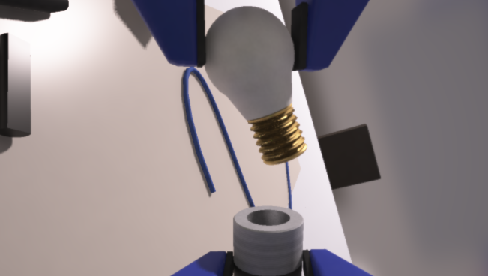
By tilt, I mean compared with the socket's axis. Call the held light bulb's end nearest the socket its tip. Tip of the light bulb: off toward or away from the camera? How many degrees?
Away, 8°

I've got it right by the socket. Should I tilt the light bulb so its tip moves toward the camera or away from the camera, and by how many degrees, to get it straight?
Tip toward the camera, 8°

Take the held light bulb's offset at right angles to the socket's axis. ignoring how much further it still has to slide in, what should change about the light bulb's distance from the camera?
make it farther

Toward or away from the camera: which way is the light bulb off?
Toward the camera

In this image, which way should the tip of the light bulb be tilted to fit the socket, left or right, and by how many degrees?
Left, 21 degrees

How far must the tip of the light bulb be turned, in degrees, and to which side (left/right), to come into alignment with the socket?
21 degrees, left

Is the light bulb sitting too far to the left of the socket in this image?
No
